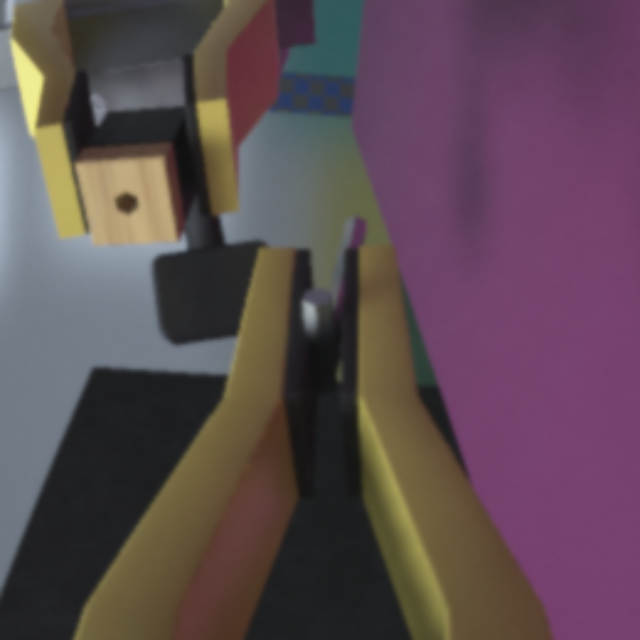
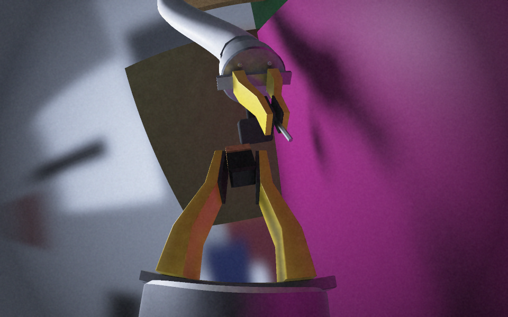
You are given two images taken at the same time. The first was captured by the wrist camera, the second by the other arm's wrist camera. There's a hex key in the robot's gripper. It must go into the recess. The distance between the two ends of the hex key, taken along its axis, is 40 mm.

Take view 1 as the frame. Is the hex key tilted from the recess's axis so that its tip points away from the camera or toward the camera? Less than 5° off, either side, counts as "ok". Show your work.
Tip at (356,224)
30 mm back along its center line: (331,335)
If it were straight, that would be at (354,331)
The difference has a component of 10.0 px away from the camera
At about 5.55 px/mm, that's 10.0 / 5.55 = 1.8 mm
Its rear end leans asin(1.8 / 30) = 3° that way, so its tip points toward the camera
Final answer: ok
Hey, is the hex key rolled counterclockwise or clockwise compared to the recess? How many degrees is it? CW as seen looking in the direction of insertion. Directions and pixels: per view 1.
Hard to tell from this view: somewhere between 14° clockwise and 16° counterclockwise. I'd look again from closer, or from another side.
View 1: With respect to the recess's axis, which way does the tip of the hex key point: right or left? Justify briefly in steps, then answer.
Tip at (356,224)
30 mm back along its center line: (331,335)
If it were straight, that would be at (354,331)
The difference has a component of 19.5 px left
At about 6.86 px/mm, that's 19.5 / 6.86 = 2.8 mm
Its rear end leans asin(2.8 / 30) = 5° that way, so its tip points right
Final answer: Right
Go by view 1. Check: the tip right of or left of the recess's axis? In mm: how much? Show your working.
Tip at (356,224), recess at (127,203)
Gap along the axis ≈ 2.0 mm
Pushed straight in, it lands at (356,218)
Its miss has a component of 227.3 px right
Scale that way ≈ 5.72 px/mm
Offset = 227.3 / 5.72 = 39.7 mm
Final answer: 39.7 mm right
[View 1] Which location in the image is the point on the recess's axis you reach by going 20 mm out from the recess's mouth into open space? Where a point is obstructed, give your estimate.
(99,266)
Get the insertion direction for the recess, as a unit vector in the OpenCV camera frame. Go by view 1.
[-0.01, -0.61, 0.80]
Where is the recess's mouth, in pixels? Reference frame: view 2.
(237,154)
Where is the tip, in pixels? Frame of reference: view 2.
(290,140)
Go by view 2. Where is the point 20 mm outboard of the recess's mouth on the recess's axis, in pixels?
(234,137)
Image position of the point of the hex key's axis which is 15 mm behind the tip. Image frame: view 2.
(282,129)
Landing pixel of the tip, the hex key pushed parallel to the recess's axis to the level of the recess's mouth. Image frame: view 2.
(291,141)
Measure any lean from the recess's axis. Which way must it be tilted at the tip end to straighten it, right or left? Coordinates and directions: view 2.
left
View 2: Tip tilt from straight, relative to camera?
4° away from the camera.
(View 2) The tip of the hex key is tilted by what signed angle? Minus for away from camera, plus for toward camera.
-4°
